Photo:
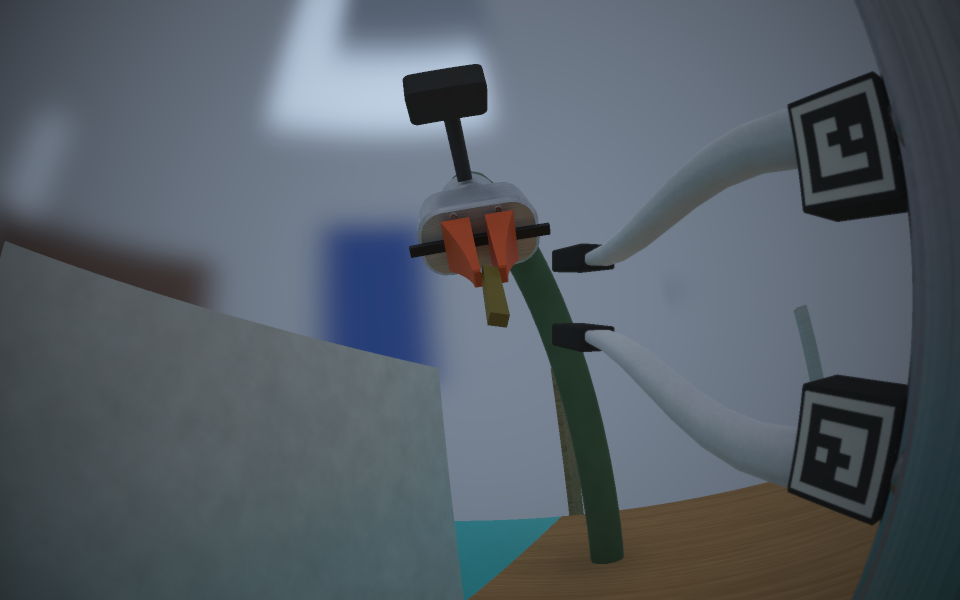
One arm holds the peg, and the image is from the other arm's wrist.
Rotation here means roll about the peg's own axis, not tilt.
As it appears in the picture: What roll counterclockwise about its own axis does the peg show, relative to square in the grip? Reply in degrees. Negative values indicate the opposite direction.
-18
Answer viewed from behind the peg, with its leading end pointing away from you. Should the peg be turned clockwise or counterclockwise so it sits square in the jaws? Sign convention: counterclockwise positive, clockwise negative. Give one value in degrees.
-18
